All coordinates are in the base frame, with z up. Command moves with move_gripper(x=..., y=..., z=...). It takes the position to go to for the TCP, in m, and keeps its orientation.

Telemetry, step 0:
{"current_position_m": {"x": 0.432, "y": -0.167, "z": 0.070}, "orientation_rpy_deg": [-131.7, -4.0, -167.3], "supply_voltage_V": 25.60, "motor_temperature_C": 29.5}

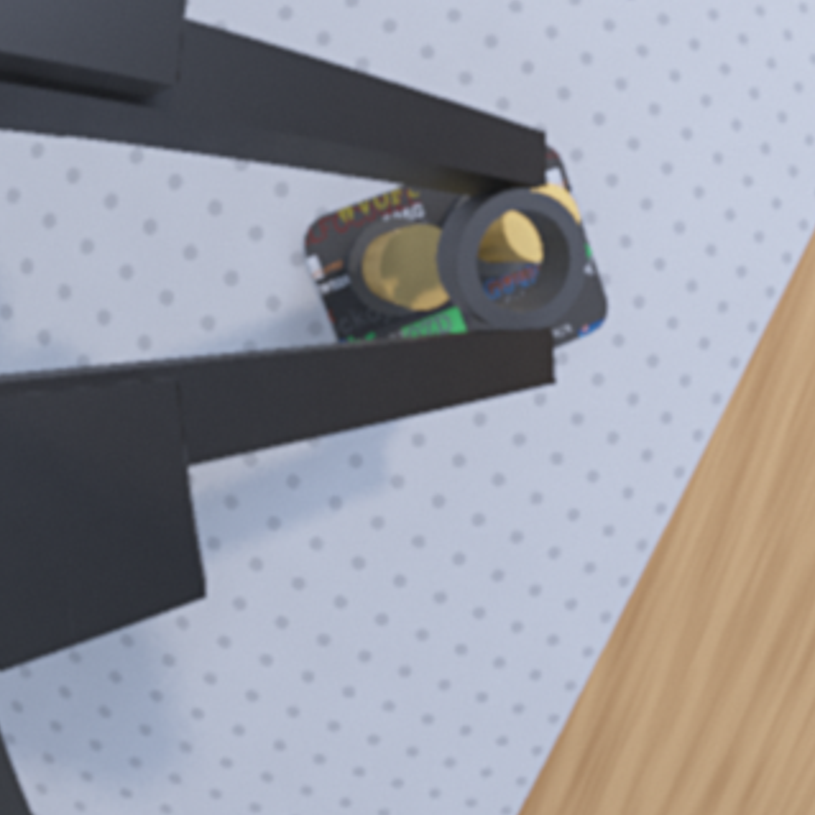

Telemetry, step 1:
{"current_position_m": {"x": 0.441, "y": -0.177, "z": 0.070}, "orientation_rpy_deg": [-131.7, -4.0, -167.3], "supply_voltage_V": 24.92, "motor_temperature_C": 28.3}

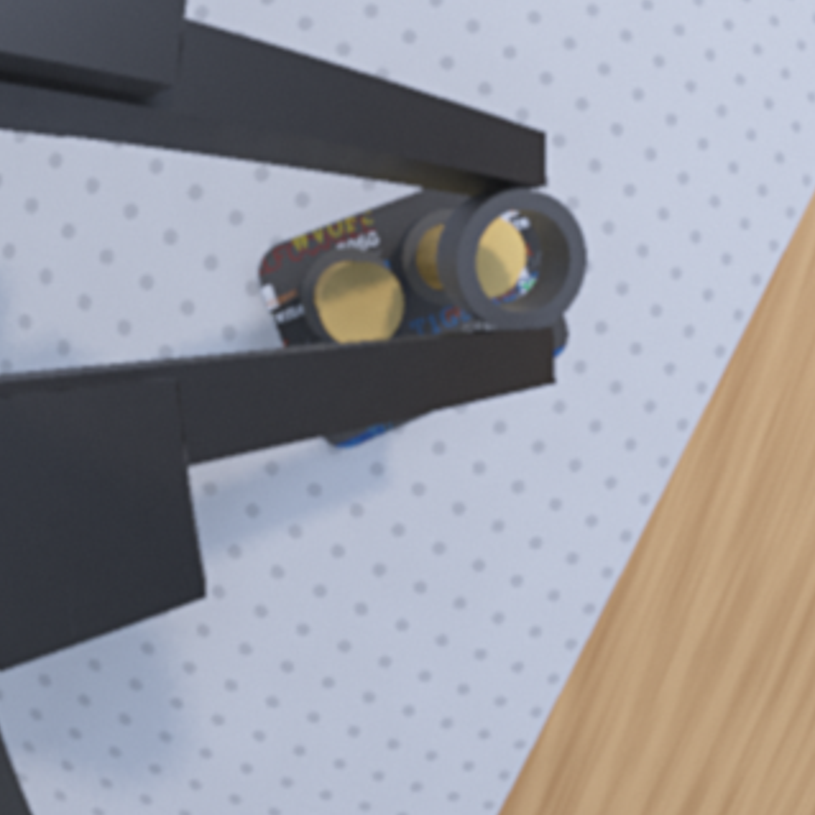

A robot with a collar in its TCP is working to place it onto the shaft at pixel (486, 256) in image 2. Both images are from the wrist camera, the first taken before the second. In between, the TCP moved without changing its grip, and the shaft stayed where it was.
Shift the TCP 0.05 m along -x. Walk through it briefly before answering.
Now at {"x": 0.441, "y": -0.177, "z": 0.070}
Move by {"x": -0.050, "y": 0.000, "z": 0.000}
x: 0.441 - 0.050 = 0.391
y: -0.177 + 0.000 = -0.177
z: 0.070 + 0.000 = 0.070
Answer: move_gripper(x=0.391, y=-0.177, z=0.070)
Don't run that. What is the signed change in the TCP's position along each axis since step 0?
{"x": 0.009, "y": -0.010, "z": 0.000}
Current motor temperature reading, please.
28.3 C
